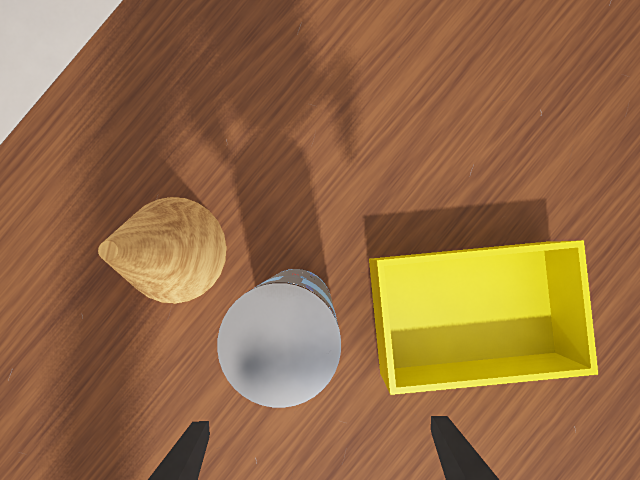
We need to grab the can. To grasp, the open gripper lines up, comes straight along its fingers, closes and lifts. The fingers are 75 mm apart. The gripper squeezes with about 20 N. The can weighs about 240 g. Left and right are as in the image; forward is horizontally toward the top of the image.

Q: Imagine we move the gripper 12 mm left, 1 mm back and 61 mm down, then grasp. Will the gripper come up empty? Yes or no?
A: Yes

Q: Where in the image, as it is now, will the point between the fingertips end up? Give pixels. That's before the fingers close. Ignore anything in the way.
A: (294, 374)

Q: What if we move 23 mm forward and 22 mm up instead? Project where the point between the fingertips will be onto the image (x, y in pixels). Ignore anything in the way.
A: (320, 376)

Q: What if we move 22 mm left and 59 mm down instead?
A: (274, 374)

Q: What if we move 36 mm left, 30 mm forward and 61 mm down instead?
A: (244, 310)
